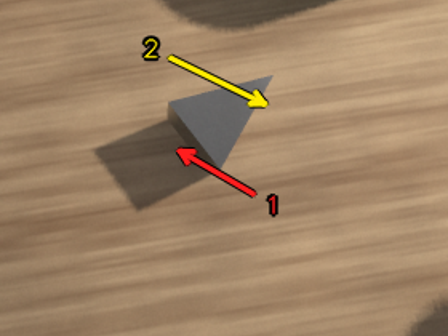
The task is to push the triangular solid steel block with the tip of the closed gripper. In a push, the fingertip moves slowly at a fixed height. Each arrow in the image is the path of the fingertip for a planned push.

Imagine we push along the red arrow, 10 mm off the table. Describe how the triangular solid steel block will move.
It slides, and turns clockwise by about 50° (seen from above).

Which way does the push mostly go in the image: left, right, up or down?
left

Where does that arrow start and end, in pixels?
From (253, 193) to (179, 150)
